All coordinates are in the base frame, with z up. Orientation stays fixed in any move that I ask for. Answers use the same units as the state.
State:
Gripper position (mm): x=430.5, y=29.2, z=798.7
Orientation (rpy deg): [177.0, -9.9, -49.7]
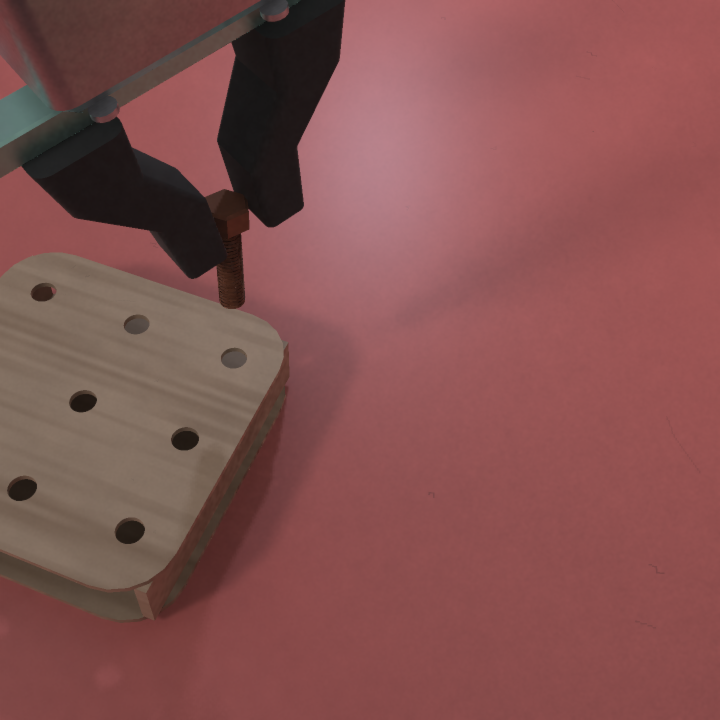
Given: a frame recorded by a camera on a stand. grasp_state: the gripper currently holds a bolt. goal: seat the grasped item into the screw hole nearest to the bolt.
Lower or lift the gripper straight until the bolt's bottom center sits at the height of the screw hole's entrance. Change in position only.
x=0.0, y=0.0, z=-20.2

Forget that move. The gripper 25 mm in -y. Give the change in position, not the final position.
x=0.0, y=-25.0, z=0.0
